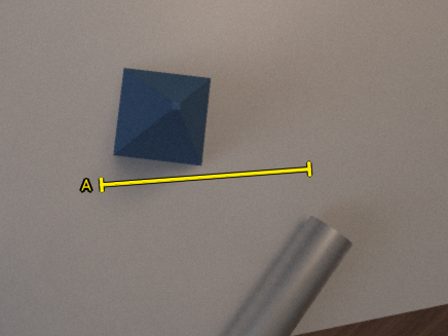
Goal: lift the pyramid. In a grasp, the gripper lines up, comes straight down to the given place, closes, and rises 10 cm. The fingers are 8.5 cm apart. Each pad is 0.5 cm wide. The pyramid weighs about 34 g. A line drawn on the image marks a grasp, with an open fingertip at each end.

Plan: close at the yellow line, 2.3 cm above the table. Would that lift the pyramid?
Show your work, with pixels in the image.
Open fingertips: (101, 184) and (309, 169)
Way in: clear.
Between the pads: nothing. They close 0.9 cm to the side of it.
Answer: No.
